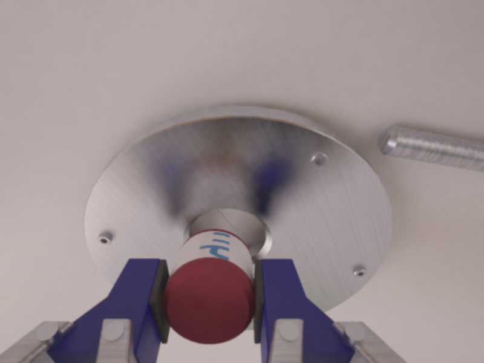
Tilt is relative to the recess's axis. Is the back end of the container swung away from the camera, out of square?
No
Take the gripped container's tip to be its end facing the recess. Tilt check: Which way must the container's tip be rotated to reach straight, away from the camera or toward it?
The tip must be rotated 22° toward the camera.
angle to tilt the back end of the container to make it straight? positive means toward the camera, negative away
-22°
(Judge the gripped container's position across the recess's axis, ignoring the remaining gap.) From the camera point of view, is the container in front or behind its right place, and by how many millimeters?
Behind, 3.3 mm
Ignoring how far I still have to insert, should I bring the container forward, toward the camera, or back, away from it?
I should bring it forward.
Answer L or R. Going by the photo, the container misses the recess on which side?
L
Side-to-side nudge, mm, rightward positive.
4.1 mm
